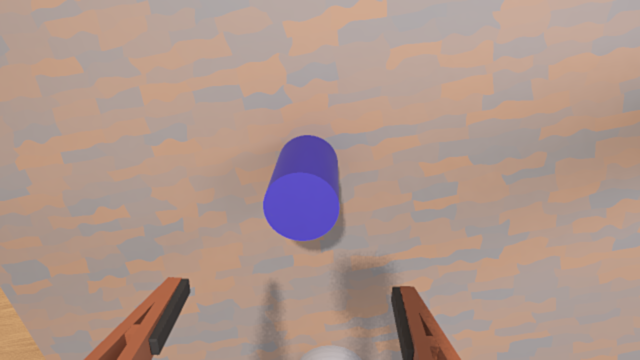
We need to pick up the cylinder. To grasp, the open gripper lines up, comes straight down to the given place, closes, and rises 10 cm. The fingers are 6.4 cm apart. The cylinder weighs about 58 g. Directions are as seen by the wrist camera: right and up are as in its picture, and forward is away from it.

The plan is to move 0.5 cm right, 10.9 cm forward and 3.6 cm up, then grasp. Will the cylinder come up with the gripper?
Yes
